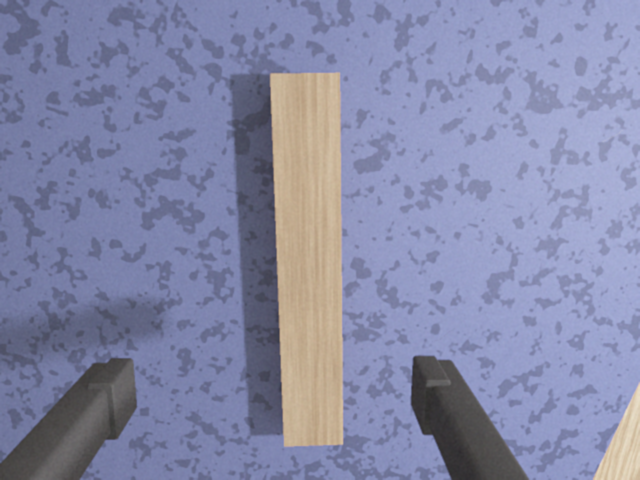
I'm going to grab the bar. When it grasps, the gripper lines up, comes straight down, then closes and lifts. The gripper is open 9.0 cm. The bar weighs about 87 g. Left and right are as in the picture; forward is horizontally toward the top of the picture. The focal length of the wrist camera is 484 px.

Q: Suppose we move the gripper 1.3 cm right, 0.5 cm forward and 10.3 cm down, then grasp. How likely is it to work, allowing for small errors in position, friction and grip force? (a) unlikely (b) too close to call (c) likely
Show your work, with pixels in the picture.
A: Open fingertips: (225, 276) and (394, 276)
Their height above the table: 1.4 cm
Way in: clear.
The fingers overlap it by 0.8 cm from their tips.
Width at the pads: 3.2 cm
Once gripped, the pads press on it head-on.
Weight: about 87 g
Center of mass: (309, 269), 0.3 cm horizontally from the middle of where it's gripped
The pads can hold that.
Answer: c
